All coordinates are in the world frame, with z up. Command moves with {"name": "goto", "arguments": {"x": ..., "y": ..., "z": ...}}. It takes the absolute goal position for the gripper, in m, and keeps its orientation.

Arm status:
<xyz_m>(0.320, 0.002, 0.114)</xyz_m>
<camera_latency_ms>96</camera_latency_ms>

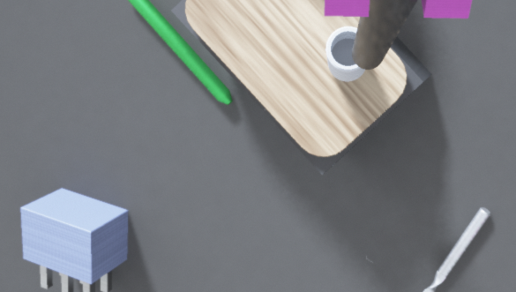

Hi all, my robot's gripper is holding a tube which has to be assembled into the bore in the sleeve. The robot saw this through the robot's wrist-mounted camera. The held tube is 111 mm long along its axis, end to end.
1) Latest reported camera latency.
96 ms
